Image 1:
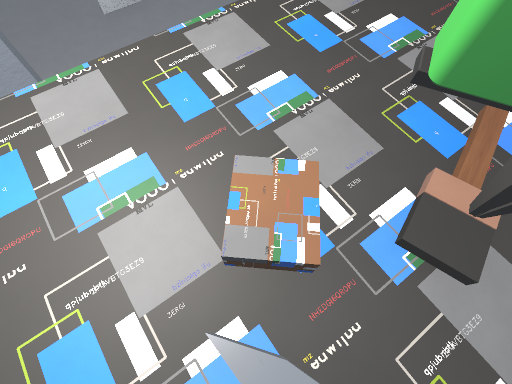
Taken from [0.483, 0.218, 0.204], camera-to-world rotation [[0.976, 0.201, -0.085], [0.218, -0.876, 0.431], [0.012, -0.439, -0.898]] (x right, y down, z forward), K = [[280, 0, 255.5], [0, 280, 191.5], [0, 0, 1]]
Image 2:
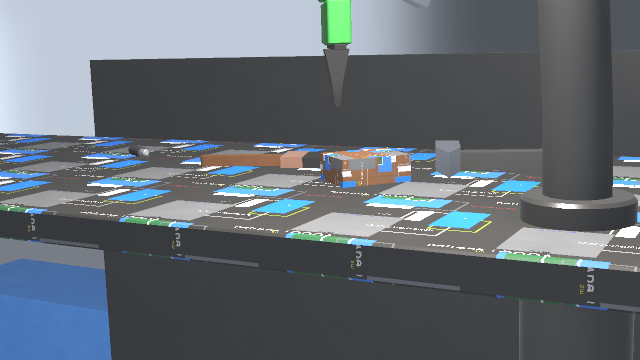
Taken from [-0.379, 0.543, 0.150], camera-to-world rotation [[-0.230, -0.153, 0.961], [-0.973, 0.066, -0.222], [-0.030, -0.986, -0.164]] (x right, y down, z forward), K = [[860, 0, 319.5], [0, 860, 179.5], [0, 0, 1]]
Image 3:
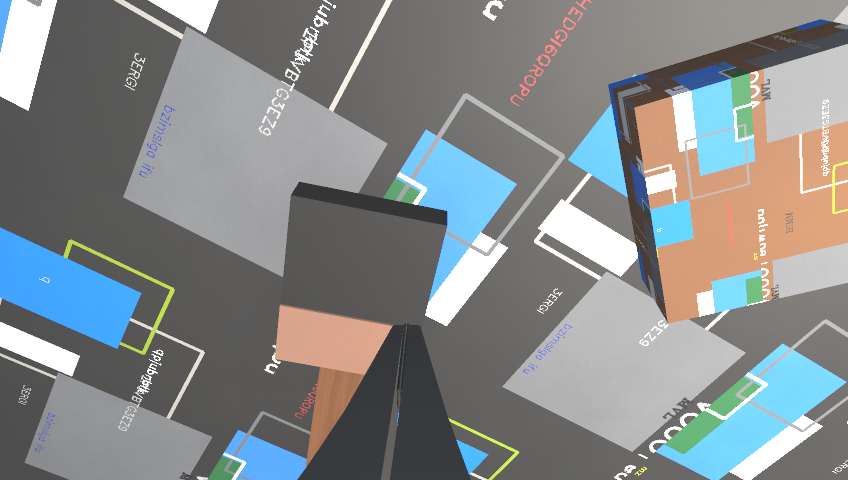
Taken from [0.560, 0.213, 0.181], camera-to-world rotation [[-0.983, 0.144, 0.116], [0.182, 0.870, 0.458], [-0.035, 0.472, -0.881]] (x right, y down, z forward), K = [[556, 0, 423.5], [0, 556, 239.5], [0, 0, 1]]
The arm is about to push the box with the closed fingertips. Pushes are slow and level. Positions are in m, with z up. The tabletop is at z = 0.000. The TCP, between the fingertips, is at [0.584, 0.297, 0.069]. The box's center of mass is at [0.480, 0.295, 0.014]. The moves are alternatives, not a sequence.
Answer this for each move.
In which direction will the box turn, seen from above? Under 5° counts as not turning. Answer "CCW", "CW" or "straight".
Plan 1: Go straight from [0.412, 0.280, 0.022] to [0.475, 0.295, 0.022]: straight
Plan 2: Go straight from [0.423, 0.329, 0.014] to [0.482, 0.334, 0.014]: CW
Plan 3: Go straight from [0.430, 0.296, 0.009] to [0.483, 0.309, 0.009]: CW
